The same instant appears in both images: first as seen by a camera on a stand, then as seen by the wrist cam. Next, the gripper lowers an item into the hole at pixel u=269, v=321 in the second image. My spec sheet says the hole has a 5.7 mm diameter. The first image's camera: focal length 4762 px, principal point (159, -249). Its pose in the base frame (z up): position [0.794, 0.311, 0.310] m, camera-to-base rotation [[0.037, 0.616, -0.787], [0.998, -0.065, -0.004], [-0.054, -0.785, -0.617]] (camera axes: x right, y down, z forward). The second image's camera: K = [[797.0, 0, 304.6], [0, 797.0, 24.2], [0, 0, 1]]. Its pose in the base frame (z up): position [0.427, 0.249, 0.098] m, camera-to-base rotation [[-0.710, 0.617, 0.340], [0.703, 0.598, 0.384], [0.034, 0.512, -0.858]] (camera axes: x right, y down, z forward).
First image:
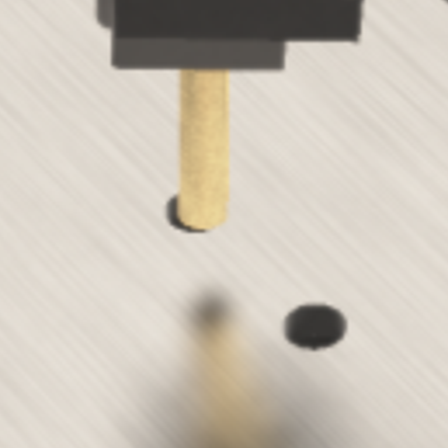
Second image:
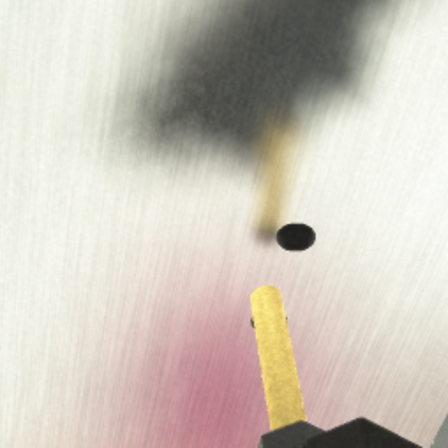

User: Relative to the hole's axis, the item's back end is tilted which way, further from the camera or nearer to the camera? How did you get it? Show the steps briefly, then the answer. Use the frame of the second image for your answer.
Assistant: If it were straight, the item would be seen about 50° from end-on
It's seen about 46° from end-on
Its back end leans 50 - 46 = 4° nearer to the camera, so its leading end points further from the camera
Answer: Nearer
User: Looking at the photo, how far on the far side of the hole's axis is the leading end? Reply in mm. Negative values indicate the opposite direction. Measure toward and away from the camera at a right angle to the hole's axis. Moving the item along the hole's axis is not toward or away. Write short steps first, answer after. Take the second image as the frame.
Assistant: The second image: leading end at (265, 297), hole at (269, 321)
The first image: leading end at (203, 214), hole at (314, 326)
Let g be the gap along the axis, d the offset away from the second image's camera, and s the offset to the right in the second image
s ≈ -0.5 mm
In the second image it looks -3.2 mm out along the axis: 0.78 g + 0.63 d = -3.2
In the first image it looks 10.1 mm out along the axis: 0.71 g - 0.5 d + 0.5 s = 10.1
Solving: g = 5.9 mm, d = -12.4 mm
Answer: -12.4
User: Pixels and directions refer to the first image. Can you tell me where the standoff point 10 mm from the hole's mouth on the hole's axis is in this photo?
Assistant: (310, 243)
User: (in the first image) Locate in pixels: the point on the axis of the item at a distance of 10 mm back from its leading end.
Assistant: (203, 119)
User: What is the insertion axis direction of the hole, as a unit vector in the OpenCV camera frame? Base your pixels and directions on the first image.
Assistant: [0.05, 0.79, 0.62]
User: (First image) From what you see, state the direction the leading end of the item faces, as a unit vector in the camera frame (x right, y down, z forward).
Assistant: [0.00, 0.87, 0.49]
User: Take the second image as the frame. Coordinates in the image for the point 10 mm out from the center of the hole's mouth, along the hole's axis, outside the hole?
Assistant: (268, 380)
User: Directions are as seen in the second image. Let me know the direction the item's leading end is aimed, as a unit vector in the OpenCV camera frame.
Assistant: [-0.18, -0.45, 0.88]
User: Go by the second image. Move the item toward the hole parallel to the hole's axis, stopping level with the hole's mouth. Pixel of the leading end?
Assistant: (266, 264)
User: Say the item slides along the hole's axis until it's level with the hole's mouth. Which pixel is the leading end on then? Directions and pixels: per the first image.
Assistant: (206, 263)
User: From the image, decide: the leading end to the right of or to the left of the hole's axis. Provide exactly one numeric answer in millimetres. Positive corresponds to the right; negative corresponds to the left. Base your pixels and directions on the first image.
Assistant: -9.1
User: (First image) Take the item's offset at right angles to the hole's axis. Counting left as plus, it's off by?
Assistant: 9.1 mm
